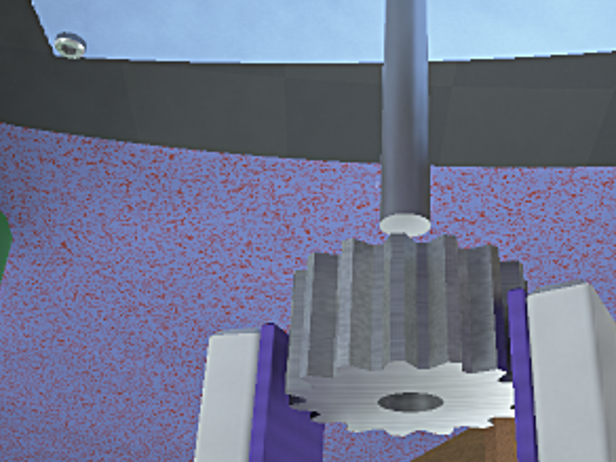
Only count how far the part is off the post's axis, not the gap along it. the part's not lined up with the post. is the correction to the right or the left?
to the left

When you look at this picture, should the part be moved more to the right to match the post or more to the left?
left

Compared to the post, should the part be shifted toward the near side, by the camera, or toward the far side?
Toward the far side, 9.6 mm.

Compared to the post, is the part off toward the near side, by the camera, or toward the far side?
Toward the near side, 9.6 mm.

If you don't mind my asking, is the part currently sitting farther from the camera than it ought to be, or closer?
closer
